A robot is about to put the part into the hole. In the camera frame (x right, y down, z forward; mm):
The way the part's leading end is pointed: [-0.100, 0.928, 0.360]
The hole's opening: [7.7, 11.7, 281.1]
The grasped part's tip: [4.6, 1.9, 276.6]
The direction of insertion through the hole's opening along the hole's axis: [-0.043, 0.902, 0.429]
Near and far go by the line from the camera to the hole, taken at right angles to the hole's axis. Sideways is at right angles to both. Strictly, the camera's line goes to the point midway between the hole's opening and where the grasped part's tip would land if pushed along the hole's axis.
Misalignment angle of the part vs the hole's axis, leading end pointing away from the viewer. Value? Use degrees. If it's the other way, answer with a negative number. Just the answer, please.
-4
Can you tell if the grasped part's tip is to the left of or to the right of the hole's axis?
left
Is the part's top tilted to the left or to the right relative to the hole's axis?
right
